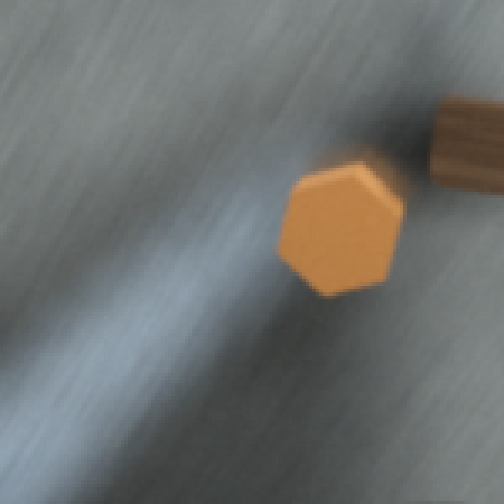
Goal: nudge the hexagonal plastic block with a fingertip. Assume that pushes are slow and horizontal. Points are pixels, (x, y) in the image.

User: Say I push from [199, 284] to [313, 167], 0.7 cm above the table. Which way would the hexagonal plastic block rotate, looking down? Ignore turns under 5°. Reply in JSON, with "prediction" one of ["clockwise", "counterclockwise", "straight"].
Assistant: {"prediction": "clockwise"}
